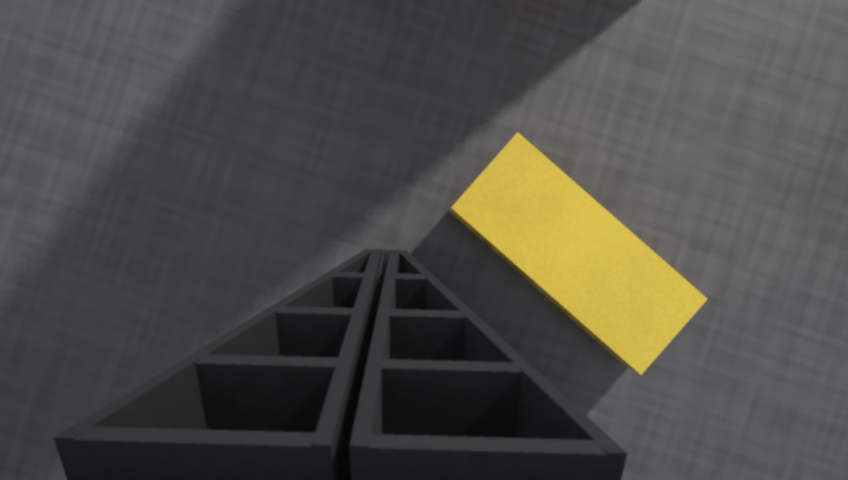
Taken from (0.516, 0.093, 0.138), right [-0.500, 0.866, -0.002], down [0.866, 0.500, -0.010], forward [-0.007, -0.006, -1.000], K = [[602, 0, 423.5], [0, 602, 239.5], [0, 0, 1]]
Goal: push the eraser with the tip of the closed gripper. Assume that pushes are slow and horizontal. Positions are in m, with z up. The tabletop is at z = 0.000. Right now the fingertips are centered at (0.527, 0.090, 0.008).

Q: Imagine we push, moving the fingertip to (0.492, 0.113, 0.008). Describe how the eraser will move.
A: It slides, and turns clockwise by about 40° (seen from above).
